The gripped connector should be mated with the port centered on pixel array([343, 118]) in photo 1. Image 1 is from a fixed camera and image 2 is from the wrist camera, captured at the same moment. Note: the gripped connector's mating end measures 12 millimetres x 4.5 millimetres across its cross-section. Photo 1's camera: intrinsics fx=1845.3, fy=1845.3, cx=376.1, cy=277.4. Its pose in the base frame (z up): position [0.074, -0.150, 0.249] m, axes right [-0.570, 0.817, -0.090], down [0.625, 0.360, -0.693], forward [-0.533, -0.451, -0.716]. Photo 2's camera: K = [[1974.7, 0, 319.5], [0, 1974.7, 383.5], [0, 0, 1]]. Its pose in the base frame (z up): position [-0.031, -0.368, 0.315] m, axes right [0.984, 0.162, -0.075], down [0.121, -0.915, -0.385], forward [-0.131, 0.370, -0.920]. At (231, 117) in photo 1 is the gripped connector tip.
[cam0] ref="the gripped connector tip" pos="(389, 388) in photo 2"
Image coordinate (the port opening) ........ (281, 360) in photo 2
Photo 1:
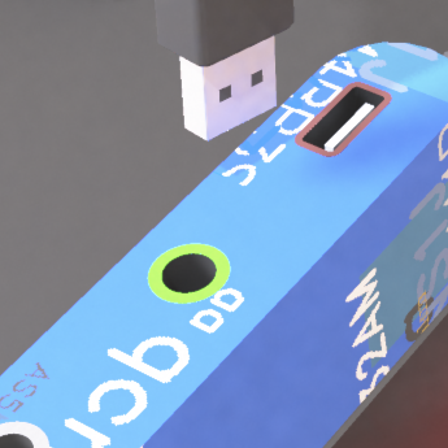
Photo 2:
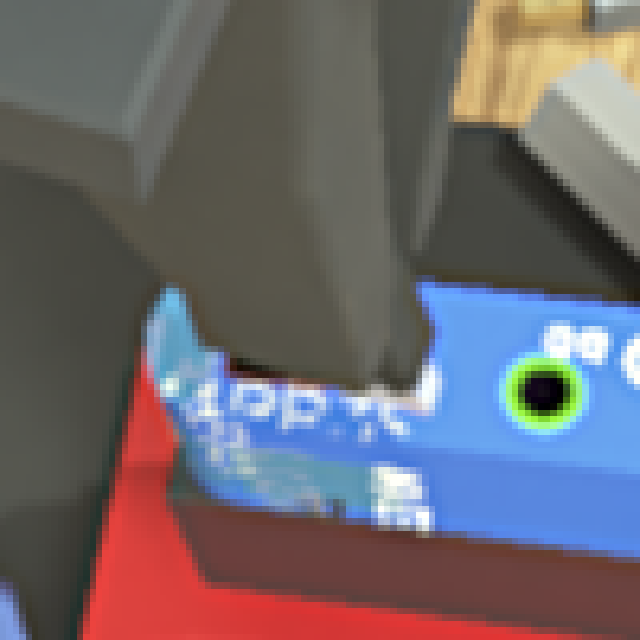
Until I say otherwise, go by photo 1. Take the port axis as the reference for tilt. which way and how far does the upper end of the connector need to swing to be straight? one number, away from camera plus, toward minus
-8°

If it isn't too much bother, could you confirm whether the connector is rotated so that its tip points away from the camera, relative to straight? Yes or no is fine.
No

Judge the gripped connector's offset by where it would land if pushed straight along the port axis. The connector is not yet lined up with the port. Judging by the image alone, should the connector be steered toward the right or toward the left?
Toward the right

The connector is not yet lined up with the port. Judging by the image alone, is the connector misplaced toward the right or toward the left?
Toward the left

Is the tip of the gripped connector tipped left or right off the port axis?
Left

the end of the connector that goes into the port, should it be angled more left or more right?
right

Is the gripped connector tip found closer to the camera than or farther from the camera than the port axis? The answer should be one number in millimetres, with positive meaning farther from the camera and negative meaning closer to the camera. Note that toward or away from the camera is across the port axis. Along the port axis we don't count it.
-7

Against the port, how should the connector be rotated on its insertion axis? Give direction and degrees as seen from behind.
Anticlockwise 10°

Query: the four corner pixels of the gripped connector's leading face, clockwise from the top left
(183, 128), (254, 93), (277, 106), (207, 142)

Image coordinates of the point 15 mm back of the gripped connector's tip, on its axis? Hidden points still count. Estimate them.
(225, 13)

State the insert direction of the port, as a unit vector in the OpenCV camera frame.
[0.09, 0.69, 0.72]

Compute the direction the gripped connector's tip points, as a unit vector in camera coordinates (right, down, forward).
[0.00, 0.80, 0.60]

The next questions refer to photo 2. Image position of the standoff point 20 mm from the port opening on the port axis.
(266, 293)

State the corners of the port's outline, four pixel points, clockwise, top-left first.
(236, 335), (334, 347), (328, 385), (229, 373)

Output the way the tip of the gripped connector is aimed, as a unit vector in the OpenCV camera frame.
[0.25, 0.39, 0.89]

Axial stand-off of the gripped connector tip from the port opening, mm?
9 mm

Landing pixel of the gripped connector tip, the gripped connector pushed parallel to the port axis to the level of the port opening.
(392, 417)

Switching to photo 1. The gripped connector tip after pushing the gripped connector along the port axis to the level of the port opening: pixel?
(241, 170)

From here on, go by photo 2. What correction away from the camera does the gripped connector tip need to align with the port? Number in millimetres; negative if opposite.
10

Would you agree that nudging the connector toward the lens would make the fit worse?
Yes
